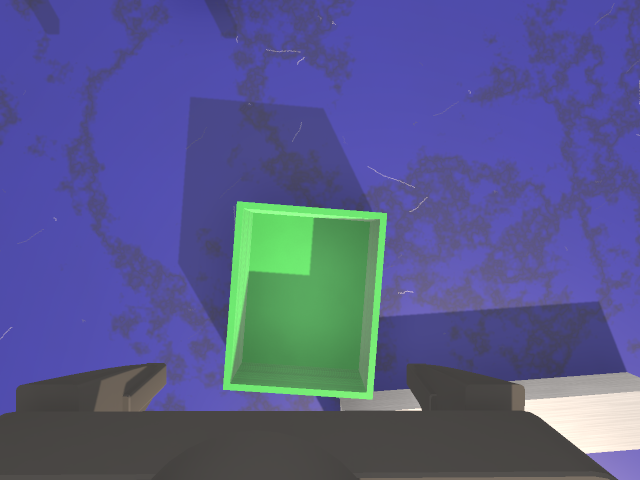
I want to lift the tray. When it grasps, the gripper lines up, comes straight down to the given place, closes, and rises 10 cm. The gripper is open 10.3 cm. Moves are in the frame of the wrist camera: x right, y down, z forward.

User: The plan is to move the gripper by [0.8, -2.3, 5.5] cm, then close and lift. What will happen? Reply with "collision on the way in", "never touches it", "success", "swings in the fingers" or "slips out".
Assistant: never touches it

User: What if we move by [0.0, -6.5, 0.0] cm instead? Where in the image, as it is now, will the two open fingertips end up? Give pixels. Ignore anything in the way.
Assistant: [166, 221] and [406, 223]

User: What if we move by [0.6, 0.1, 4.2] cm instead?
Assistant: [210, 346] and [397, 346]

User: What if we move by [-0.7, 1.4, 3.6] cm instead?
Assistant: [184, 374] and [377, 374]

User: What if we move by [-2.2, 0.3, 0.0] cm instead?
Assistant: [116, 380] and [356, 380]
